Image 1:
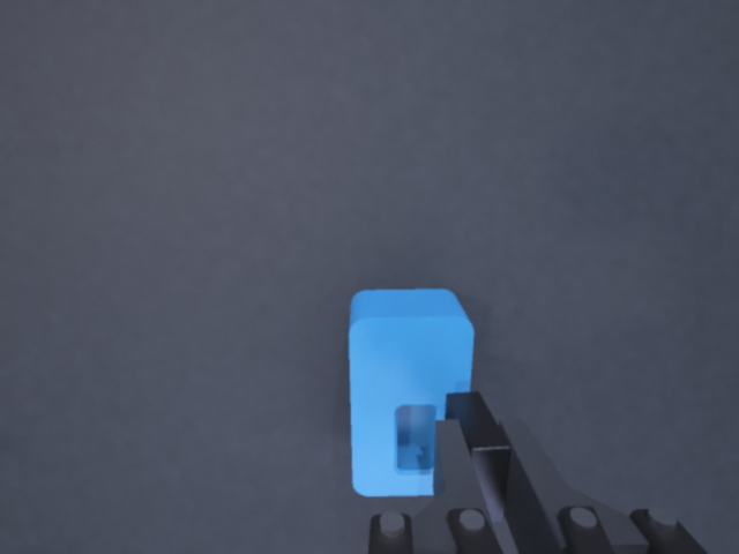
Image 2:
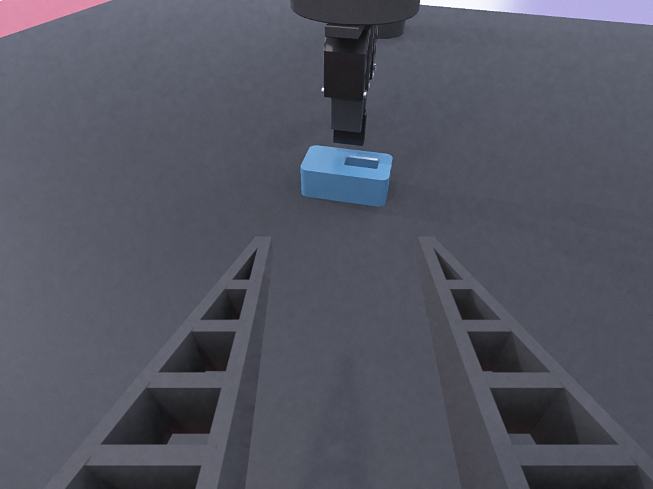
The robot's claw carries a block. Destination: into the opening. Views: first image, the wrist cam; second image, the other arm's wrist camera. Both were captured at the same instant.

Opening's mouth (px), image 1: (416,440)
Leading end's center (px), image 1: (460,425)
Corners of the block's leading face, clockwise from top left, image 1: (445,392), (479,390), (474,456), (442,458)
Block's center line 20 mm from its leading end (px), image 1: (481,472)
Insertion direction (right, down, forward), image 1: [-0.02, -0.32, 0.95]
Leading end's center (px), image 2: (348,141)
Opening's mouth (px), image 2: (361,161)
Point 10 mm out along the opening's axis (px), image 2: (362,150)
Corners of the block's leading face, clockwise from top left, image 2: (335,137), (364,140), (362,146), (332,142)
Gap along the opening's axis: 9.2 mm
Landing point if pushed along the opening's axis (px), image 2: (348,152)
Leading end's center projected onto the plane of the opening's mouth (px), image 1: (454,407)
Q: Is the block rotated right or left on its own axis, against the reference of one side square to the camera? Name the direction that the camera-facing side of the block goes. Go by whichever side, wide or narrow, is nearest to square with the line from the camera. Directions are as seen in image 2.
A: Left
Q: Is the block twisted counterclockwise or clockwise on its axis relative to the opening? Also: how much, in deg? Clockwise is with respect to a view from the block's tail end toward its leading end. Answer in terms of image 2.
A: 0°
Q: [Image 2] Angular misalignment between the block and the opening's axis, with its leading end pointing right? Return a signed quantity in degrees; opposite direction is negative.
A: 0
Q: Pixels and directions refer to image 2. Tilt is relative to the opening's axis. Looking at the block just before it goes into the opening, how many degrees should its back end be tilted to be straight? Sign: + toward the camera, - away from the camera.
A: +4°
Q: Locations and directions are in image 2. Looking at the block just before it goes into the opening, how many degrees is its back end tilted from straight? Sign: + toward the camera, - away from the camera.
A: -4°
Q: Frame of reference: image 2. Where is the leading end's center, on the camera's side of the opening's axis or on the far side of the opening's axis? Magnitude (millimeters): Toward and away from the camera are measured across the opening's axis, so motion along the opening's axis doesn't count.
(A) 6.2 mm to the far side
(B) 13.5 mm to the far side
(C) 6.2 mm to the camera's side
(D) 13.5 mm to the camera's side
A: B
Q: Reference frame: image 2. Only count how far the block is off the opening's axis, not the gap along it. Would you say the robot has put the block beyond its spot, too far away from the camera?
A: Yes
